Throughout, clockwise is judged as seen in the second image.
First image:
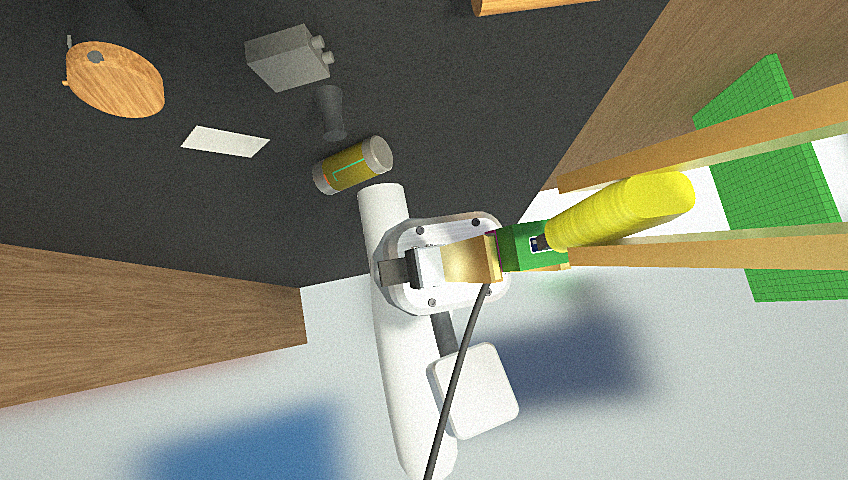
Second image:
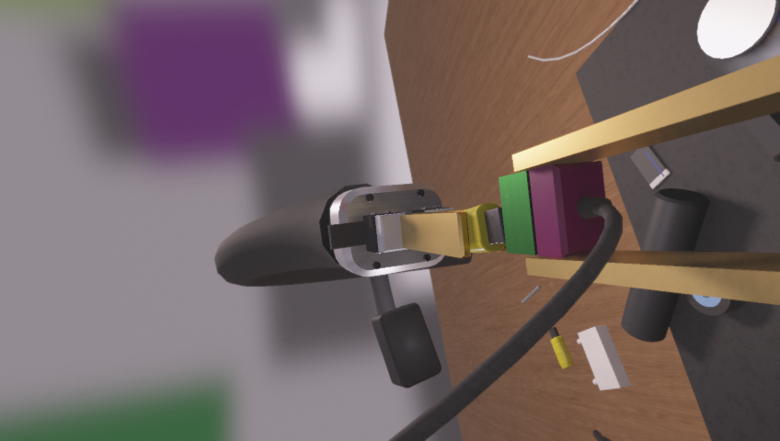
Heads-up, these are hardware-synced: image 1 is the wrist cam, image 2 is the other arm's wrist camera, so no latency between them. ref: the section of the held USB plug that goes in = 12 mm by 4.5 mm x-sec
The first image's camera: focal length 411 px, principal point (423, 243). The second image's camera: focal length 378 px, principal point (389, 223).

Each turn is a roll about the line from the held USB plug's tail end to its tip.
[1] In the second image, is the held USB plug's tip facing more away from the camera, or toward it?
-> Toward
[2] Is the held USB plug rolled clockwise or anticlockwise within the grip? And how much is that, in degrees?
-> 0°
